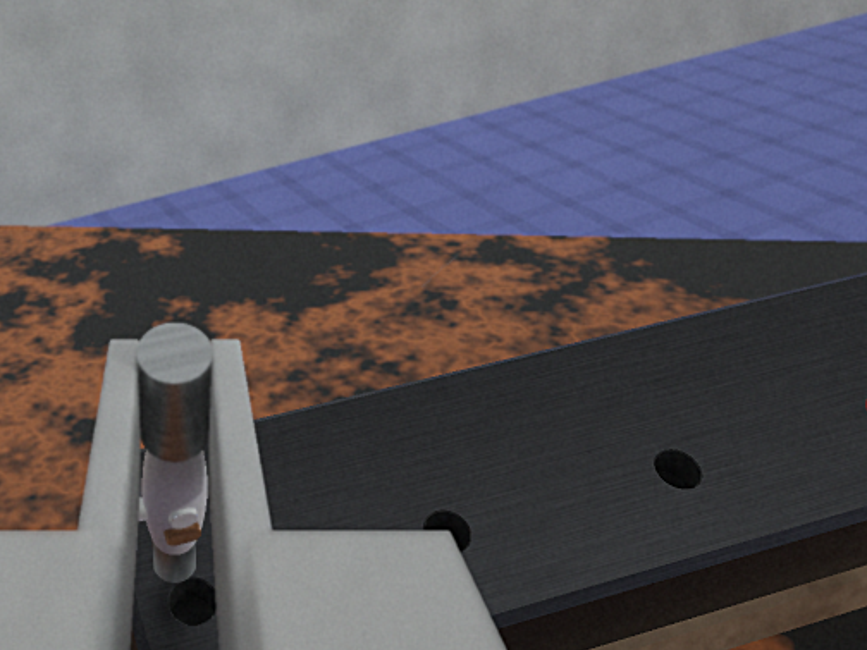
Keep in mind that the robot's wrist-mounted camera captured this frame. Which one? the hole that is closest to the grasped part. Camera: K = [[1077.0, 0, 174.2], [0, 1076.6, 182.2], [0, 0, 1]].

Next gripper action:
Shift the grasped part 2.5 mm right and 2.4 mm towards the camera. Then guide it straight in.
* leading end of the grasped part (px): (174,562)
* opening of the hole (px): (192,601)
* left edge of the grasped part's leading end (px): (152,562)
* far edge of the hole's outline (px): (193,578)
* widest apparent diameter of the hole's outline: 48 px
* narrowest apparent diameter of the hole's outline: 46 px
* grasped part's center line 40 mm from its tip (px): (174,385)
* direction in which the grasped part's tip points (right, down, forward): [0.00, 0.73, 0.69]
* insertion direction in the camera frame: [0.00, 0.73, 0.69]
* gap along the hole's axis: 6.0 mm
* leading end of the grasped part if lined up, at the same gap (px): (193,580)
